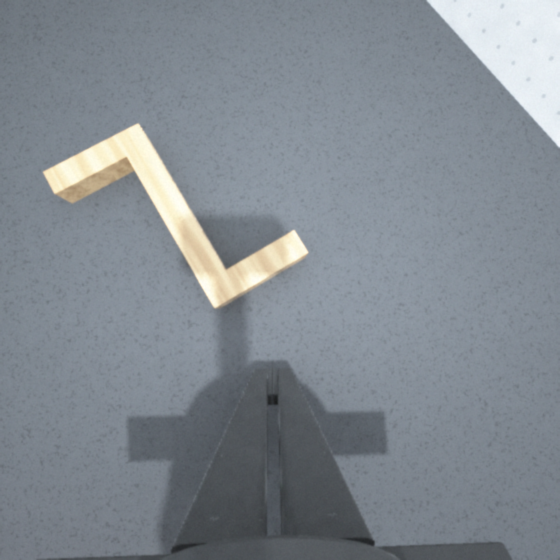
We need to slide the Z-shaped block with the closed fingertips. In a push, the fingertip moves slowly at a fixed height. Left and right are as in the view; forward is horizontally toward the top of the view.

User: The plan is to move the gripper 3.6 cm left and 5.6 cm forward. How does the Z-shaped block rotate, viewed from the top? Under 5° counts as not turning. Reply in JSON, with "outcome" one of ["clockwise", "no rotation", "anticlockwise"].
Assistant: {"outcome": "no rotation"}

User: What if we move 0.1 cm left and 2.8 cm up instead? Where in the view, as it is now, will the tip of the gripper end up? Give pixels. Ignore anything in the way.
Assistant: [269, 386]

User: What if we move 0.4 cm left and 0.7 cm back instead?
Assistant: [264, 387]

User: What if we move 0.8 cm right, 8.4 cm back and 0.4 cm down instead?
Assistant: [288, 544]

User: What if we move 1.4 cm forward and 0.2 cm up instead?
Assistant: [272, 345]

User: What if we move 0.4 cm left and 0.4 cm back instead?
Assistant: [264, 380]

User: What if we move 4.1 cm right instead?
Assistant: [351, 372]

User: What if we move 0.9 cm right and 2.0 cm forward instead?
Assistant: [289, 333]
